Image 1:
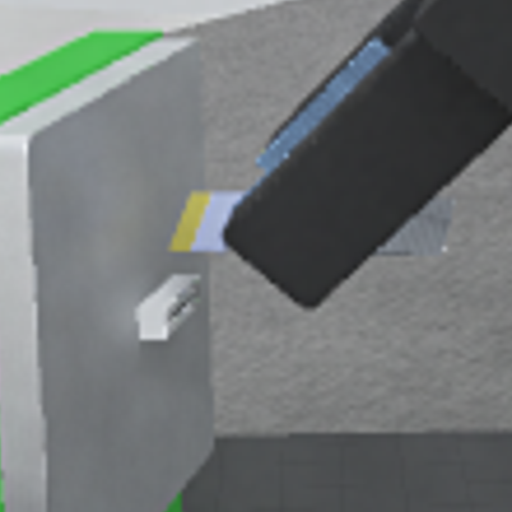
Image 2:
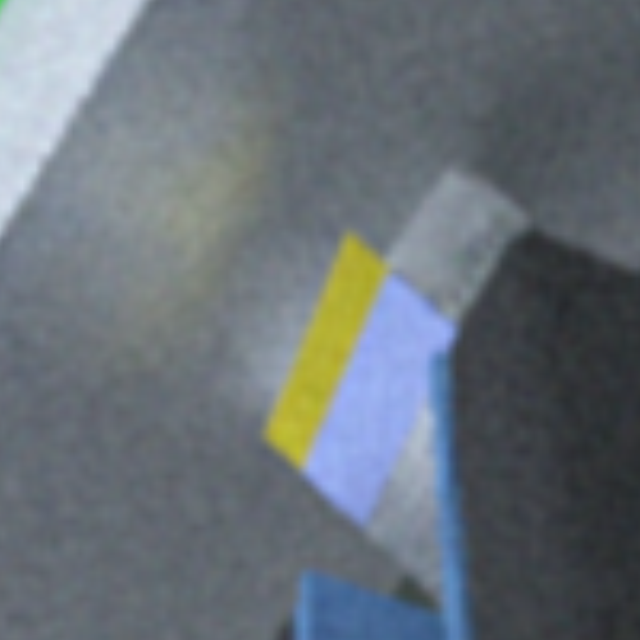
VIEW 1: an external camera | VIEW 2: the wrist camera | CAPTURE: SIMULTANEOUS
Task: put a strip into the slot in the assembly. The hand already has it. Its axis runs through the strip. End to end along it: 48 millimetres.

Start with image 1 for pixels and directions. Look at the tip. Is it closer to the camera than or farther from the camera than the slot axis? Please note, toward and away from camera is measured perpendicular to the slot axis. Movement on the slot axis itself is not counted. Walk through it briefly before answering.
Image 1: tip at (180, 221), slot at (183, 307)
Image 2: tip at (306, 337), slot at (423, 341)
Let g be the gap along the axis, d the offset away from image 1's camera, and s the offset downward in image 1
s ≈ -15.2 mm
In image 1 it looks -1.3 mm out along the axis: 0.96 g + 0.28 d + 0.01 s = -1.3
In image 2 it looks 5.0 mm across the axis (down is positive): -1.0 d + 0.02 s = 5.0
Solving: g = 0.4 mm, d = -5.3 mm
Final answer: Closer
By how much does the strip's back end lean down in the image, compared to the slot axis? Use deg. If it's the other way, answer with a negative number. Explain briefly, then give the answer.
Tip at (180, 221)
30 mm back along its center line: (347, 224)
If it were straight, that would be at (346, 227)
The difference has a component of 2.5 px up in the image
At about 5.79 px/mm, that's 2.5 / 5.79 = 0.4 mm
Its back end leans asin(0.4 / 30) = 1° that way, so its tip points down in the image
Final answer: -1
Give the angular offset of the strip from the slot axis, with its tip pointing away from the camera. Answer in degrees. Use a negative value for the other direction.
-1
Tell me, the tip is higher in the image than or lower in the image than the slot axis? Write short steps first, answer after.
Tip at (180, 221), slot at (183, 307)
Gap along the axis ≈ 0.3 mm
Pushed straight in, it lands at (178, 221)
Its miss has a component of 85.2 px up in the image
Scale that way ≈ 5.59 px/mm
Offset = 85.2 / 5.59 = 15.2 mm
Final answer: Higher
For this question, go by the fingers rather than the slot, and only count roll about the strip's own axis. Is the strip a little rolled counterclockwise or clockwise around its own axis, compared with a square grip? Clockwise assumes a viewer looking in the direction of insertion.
Counterclockwise
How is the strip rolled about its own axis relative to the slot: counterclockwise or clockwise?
Counterclockwise
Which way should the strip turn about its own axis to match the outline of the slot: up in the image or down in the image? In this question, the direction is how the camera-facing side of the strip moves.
Up
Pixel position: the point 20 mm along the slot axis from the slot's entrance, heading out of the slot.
(291, 312)
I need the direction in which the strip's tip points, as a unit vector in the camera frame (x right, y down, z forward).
[-0.95, -0.04, 0.31]
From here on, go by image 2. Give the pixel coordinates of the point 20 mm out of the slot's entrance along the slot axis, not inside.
(621, 521)
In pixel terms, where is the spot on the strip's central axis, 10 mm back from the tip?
(410, 432)
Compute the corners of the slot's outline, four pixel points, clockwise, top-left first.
(492, 240), (500, 243), (357, 437), (349, 436)
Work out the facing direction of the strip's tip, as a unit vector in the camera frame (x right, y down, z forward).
[-0.66, -0.65, 0.38]
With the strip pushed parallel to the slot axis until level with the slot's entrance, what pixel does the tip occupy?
(303, 334)
